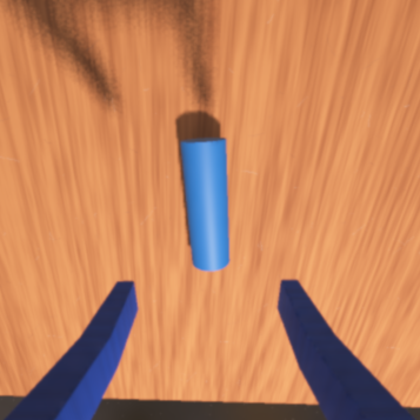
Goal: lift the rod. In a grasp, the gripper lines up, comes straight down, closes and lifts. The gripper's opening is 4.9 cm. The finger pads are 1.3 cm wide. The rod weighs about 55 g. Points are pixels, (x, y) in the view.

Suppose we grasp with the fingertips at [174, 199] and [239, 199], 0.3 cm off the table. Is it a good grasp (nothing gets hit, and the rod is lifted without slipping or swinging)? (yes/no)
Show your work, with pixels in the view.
Way in: clear.
The fingers overlap it by 2.6 cm from their tips.
Width at the pads: 2.9 cm
Once gripped, the pads press on it head-on.
Weight: about 55 g
Center of mass: [207, 206], 0.1 cm horizontally from the middle of where it's gripped
The pads can hold that.
Answer: yes
